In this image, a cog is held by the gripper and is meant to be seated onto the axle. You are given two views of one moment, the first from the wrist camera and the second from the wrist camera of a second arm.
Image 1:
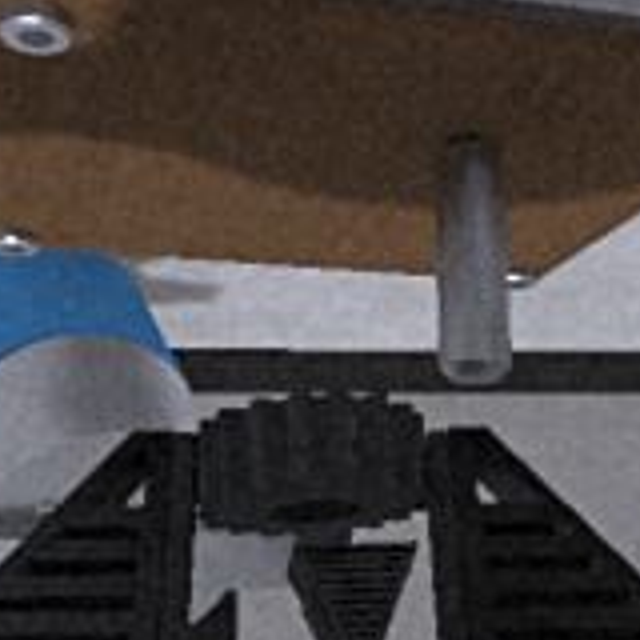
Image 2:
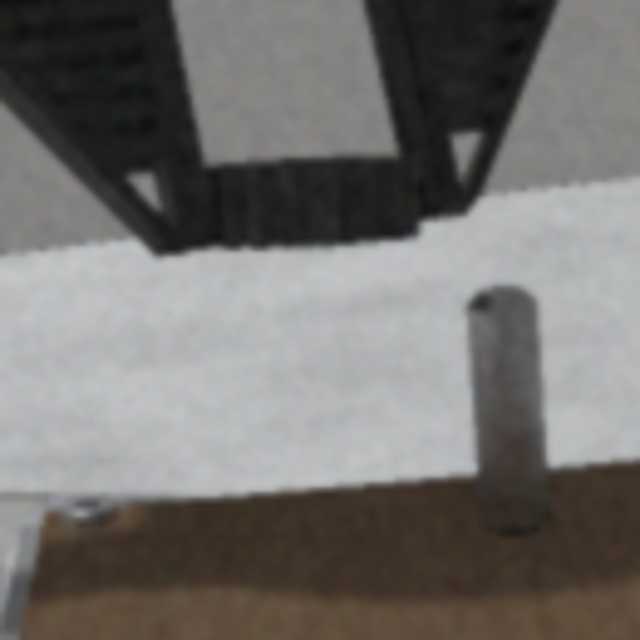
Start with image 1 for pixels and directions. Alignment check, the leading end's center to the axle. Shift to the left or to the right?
right
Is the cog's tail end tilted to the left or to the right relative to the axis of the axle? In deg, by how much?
4 degrees right
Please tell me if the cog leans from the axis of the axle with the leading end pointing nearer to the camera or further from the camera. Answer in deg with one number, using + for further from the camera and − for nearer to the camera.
7
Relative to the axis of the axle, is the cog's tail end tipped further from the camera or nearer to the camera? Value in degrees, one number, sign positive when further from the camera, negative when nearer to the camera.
-7
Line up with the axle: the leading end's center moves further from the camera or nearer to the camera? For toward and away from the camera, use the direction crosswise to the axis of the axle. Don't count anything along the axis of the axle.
further
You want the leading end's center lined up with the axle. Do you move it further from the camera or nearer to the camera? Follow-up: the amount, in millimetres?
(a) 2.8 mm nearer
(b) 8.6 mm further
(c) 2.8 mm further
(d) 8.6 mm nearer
b
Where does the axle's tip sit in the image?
(475, 379)
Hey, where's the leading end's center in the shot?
(308, 427)
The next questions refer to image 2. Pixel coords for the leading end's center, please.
(315, 241)
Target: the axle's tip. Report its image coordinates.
(501, 291)
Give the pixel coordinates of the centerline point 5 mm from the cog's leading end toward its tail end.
(312, 192)
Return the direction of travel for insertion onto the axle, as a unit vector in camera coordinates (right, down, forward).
[0.06, 0.98, 0.20]
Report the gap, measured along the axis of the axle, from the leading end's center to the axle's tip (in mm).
6.1
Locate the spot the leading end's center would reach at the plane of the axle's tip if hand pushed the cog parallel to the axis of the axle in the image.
(319, 299)
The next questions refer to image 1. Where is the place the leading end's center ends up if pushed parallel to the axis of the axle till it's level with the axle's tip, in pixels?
(308, 365)
